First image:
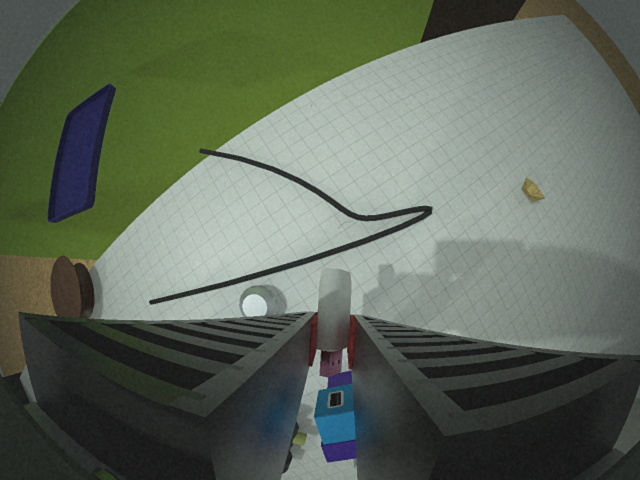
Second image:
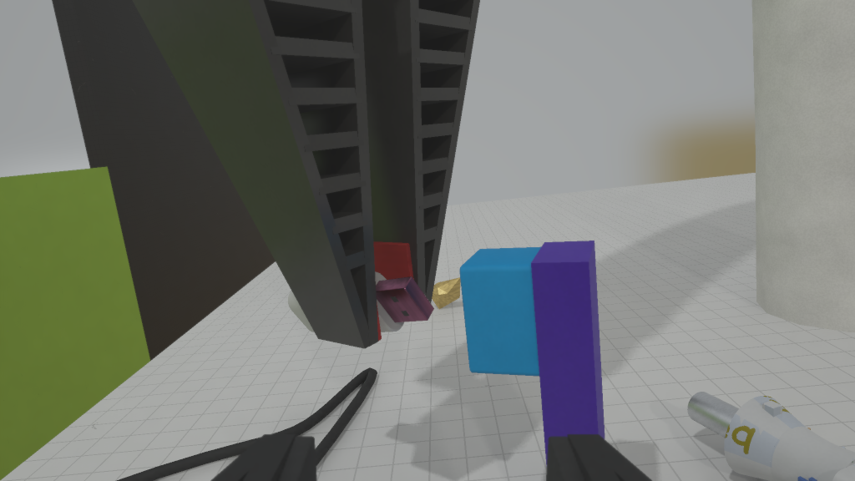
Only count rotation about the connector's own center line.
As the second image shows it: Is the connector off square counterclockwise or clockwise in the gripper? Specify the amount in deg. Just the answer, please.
28° counterclockwise
